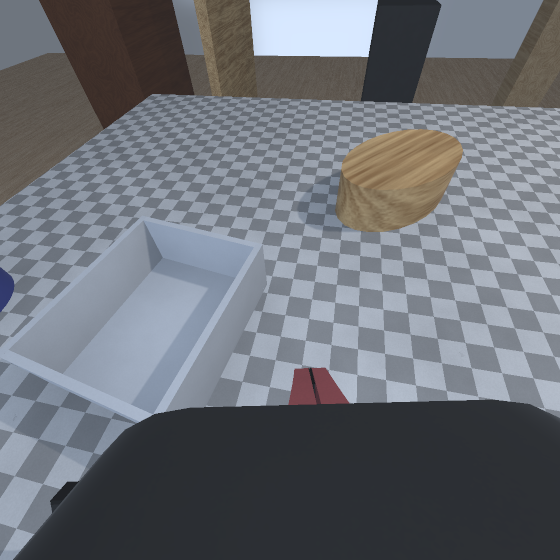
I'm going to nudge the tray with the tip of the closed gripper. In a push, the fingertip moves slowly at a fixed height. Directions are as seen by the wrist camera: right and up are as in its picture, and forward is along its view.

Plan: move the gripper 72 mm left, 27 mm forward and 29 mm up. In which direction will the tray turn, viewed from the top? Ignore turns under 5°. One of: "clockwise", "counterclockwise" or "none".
none

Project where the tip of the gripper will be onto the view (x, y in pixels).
(170, 306)

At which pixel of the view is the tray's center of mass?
(163, 316)
